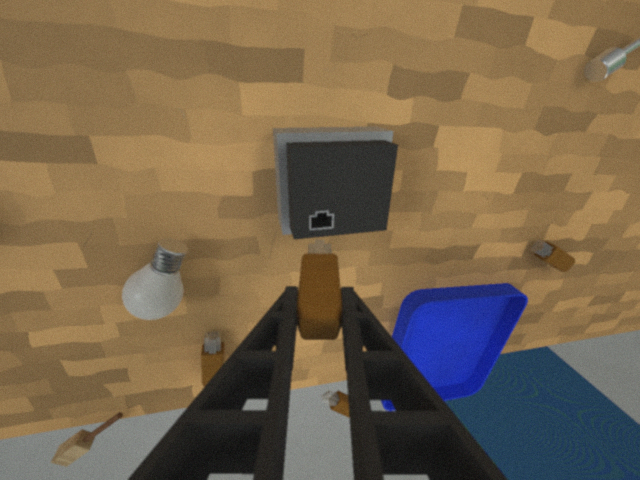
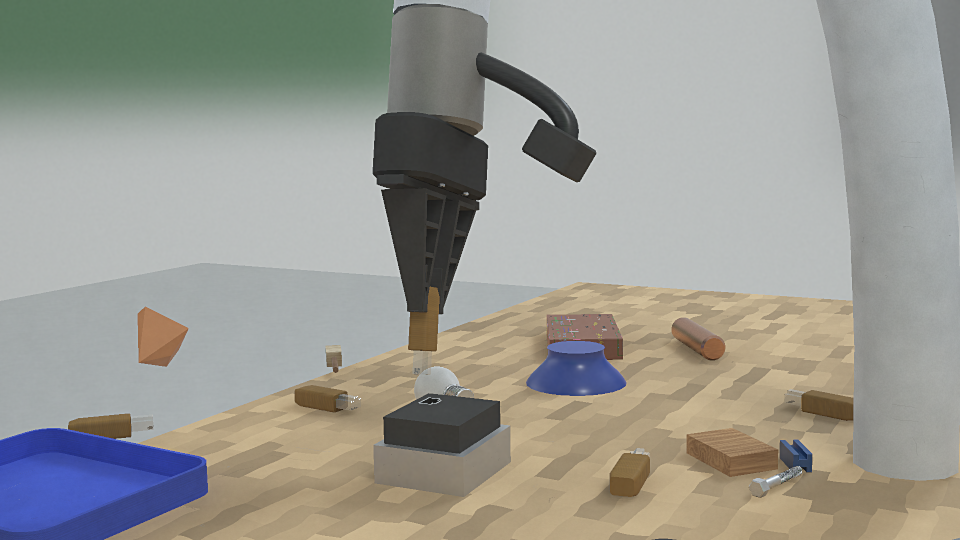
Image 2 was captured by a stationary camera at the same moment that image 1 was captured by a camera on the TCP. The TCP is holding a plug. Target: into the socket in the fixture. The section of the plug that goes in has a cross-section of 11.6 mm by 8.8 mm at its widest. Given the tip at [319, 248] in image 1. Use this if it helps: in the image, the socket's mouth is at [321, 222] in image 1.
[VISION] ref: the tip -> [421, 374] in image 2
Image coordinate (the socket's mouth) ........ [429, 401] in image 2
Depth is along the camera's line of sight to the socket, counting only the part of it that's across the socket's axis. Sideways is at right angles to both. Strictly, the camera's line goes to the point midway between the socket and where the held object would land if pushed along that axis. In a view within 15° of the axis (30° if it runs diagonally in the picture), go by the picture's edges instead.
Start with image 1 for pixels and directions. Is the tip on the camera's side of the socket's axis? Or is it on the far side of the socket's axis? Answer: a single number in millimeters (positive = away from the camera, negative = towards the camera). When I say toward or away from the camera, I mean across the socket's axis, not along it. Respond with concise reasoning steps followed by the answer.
Image 1: tip at [319, 248], socket at [321, 222]
Image 2: tip at [421, 374], socket at [429, 401]
Let g be the gap along the axis, d the offset away from image 1's camera, and s the offset to the right in image 1
s ≈ -7.8 mm
In image 1 it looks 11.5 mm out along the axis: 0.47 g + 0.88 d + 0.05 s = 11.5
In image 2 it looks 16.9 mm out along the axis: 0.96 g + 0.01 d - 0.27 s = 16.9
Solving: g = 15.4 mm, d = 5.3 mm
Answer: 5.3
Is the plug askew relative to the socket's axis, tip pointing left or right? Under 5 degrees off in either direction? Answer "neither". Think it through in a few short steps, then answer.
Tip at [319, 248]
50 mm back along its center line: [319, 318]
If it were straight, that would be at [350, 311]
The difference has a component of 30.2 px left
At about 2.62 px/mm, that's 30.2 / 2.62 = 11.5 mm
Its tail end leans asin(11.5 / 50) = 13° that way, so its tip points right
Answer: Right
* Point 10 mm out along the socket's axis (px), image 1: [326, 229]
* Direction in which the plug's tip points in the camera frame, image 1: [0.00, -0.50, 0.86]
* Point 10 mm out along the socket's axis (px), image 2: [429, 385]
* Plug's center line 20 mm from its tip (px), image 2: [422, 342]
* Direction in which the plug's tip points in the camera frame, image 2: [-0.05, 1.00, -0.08]
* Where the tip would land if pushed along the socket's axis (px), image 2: [421, 397]
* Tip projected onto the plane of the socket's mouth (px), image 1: [313, 235]
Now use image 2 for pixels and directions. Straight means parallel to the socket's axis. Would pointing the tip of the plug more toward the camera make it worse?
Yes
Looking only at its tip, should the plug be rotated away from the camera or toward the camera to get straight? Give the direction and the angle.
Away from the camera, 13°
